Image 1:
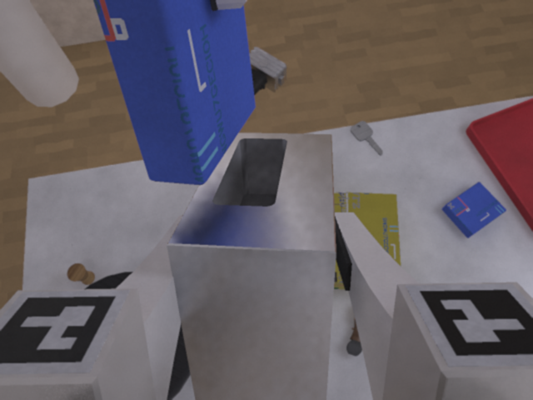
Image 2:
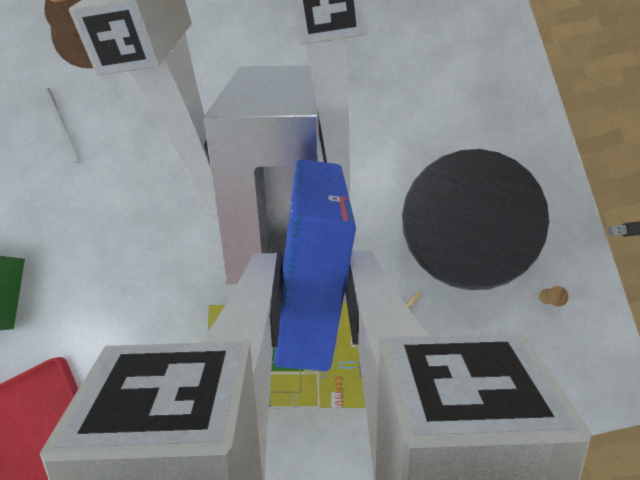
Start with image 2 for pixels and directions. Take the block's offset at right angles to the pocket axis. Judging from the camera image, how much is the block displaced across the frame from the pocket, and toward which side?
9 mm toward the right
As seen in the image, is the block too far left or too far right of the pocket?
Too far right
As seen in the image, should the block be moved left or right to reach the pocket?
Left
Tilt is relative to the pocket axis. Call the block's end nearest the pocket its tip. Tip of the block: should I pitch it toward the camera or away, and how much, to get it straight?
Toward, 7°
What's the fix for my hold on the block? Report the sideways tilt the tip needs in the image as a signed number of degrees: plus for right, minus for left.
2°
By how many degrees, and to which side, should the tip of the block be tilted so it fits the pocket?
2° to the right
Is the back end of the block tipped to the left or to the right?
right
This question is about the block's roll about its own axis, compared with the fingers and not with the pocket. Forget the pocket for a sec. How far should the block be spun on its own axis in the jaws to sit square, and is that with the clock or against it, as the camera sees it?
9 degrees against the clock
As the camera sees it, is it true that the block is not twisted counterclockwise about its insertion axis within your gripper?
Yes
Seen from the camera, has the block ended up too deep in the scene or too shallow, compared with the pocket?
Too shallow
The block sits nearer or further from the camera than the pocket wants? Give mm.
Nearer, 7 mm.
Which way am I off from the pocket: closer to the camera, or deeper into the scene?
Closer to the camera.
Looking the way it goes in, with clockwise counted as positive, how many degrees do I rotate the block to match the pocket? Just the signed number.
-9
